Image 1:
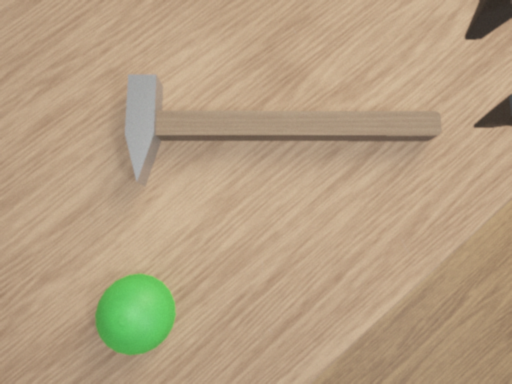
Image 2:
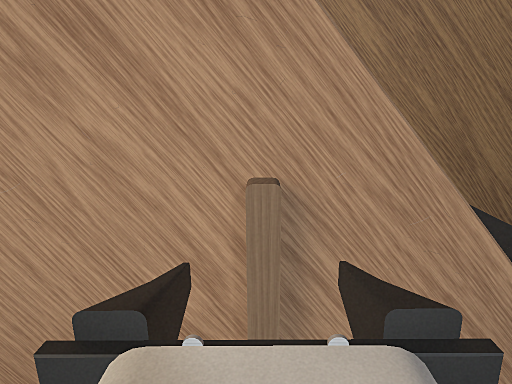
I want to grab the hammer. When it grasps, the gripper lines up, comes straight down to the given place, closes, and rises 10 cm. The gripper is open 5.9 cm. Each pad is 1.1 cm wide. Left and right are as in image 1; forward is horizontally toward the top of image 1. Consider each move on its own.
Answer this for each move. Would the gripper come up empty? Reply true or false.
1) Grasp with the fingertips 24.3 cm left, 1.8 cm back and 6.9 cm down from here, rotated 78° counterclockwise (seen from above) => true
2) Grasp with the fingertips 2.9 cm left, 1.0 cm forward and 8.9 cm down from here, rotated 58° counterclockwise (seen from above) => true
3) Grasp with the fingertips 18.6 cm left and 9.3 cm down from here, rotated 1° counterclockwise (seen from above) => false
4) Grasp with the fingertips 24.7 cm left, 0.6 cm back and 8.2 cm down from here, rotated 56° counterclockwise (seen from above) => false
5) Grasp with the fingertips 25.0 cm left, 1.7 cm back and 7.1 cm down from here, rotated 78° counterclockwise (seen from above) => true
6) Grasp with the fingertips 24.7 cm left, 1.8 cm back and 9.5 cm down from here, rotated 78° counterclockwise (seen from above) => false
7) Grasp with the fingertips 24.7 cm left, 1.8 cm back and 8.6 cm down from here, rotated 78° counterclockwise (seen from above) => false
